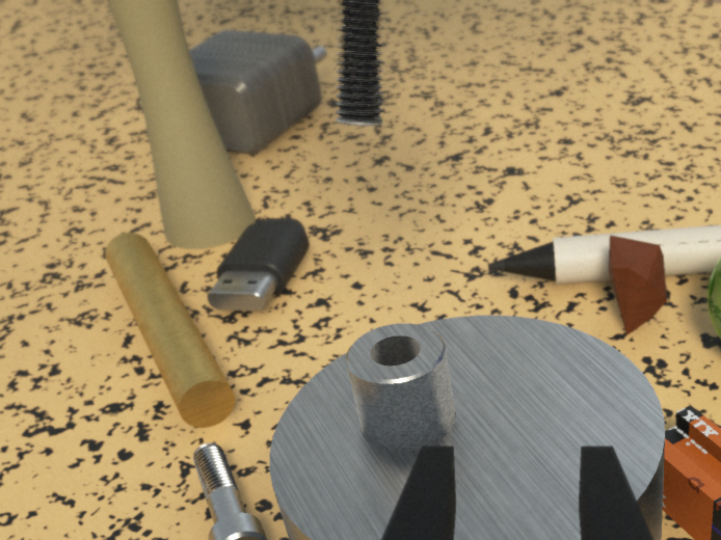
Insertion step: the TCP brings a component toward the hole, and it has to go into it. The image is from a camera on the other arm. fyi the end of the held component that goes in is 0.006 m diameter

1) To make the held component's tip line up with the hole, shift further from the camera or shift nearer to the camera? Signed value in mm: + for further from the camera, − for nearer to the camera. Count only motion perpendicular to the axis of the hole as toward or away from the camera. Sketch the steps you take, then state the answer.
Lower end at [359, 123], hole at [395, 350]
Gap along the axis ≈ 34.8 mm
Pushed straight in, it lands at [399, 349]
Its miss has a component of 0.4 px further from the camera
Scale that way ≈ 3.98 px/mm
Offset = 0.4 / 3.98 = 0.1 mm
Final answer: -0.1
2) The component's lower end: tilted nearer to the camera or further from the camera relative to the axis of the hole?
Nearer
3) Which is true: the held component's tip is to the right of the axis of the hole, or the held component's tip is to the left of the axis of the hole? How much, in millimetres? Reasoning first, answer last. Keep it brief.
Lower end at [359, 123], hole at [395, 350]
Gap along the axis ≈ 34.8 mm
Pushed straight in, it lands at [399, 349]
Its miss has a component of 4.7 px to the right
Scale that way ≈ 6.9 px/mm
Offset = 4.7 / 6.9 = 0.7 mm
Final answer: Right, 0.7 mm
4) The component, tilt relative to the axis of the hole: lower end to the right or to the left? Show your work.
Lower end at [359, 123]
10 mm back along its center line: [360, 37]
If it were straight, that would be at [344, 42]
The difference has a component of 16.4 px to the right
At about 8.48 px/mm, that's 16.4 / 8.48 = 1.9 mm
Its rear end leans asin(1.9 / 10) = 11° that way, so its lower end points to the left
Final answer: Left
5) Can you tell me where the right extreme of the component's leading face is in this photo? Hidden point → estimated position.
[383, 124]
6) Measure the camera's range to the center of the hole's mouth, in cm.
14.5 cm
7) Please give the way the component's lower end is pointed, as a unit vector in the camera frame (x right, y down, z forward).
[-0.07, 0.93, 0.36]
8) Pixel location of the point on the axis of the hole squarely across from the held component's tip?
[354, 124]
